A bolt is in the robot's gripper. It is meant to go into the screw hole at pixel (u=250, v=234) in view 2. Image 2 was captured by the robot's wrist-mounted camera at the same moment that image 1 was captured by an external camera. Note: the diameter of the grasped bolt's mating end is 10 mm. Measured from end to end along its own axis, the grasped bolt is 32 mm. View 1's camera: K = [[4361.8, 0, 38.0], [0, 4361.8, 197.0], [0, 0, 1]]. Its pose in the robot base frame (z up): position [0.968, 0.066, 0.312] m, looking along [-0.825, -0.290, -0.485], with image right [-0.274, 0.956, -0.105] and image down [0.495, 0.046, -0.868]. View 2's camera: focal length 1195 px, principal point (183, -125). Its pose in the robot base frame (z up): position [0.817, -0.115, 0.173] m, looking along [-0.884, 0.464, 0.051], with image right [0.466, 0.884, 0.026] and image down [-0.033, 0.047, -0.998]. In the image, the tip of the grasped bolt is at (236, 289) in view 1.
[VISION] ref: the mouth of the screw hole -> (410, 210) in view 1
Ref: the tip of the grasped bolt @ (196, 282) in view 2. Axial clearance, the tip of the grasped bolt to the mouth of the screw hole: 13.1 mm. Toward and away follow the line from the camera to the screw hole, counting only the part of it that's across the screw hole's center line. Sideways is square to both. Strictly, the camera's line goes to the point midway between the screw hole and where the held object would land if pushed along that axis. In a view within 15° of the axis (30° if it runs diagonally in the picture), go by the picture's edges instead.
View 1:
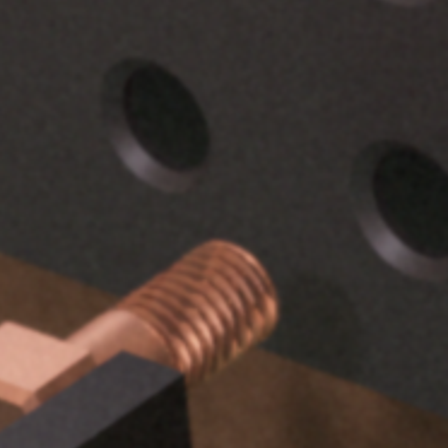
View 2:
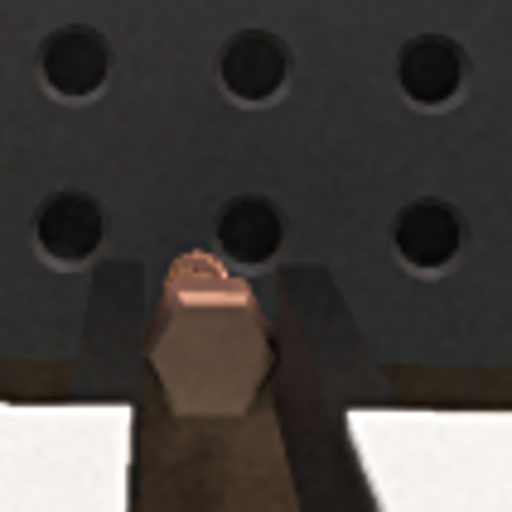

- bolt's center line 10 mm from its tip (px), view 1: (163, 341)
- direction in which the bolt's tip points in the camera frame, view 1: [0.65, -0.43, 0.62]
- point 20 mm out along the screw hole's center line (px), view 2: (261, 269)
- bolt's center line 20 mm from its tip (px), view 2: (206, 326)
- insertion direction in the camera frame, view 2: [-0.02, 0.05, 1.00]
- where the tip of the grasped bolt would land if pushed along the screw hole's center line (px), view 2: (194, 259)
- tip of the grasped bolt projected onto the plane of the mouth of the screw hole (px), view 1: (332, 224)

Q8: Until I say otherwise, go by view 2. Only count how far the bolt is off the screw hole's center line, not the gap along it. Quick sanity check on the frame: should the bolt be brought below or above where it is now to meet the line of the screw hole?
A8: Above

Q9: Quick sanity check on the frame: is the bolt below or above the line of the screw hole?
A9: Below

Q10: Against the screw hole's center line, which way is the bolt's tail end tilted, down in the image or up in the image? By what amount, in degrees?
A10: 0°

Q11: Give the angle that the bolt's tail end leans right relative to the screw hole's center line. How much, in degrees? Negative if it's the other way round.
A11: 1
